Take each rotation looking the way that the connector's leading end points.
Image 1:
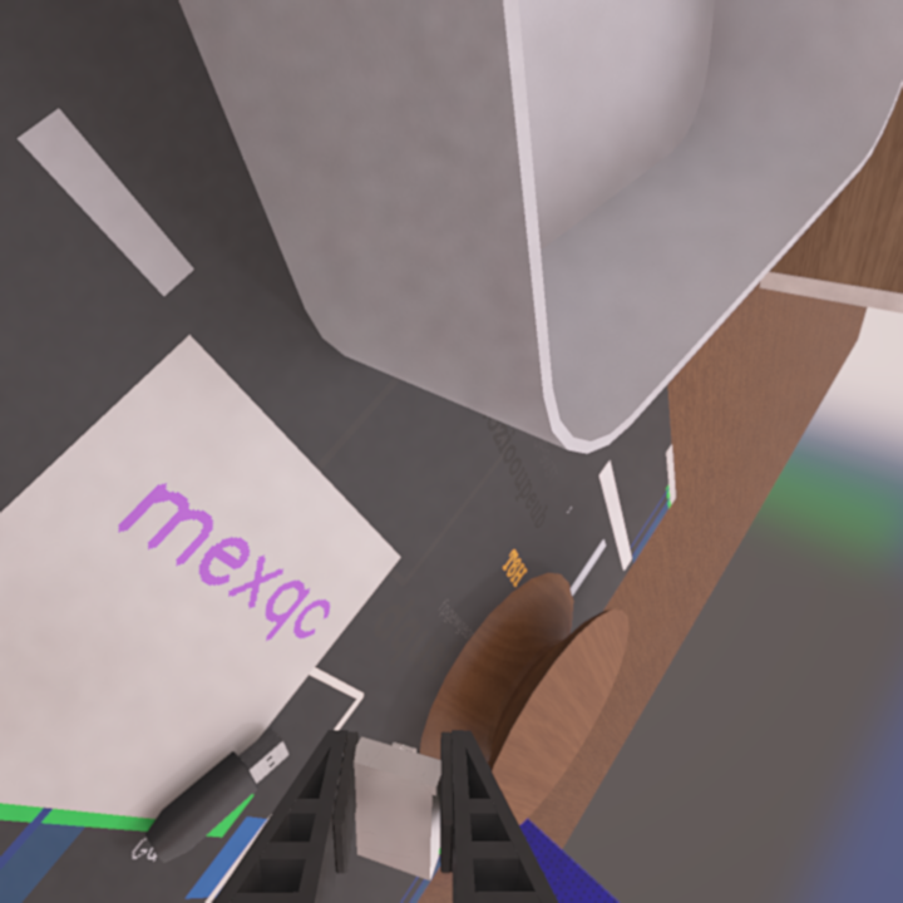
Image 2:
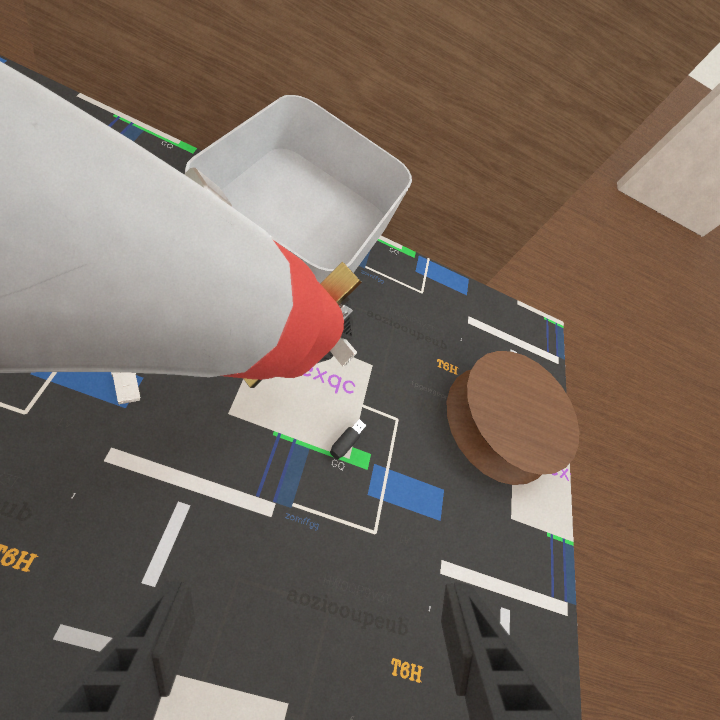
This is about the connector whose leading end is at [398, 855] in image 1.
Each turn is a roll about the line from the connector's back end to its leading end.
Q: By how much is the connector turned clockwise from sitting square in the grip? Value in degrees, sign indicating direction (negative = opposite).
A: 19
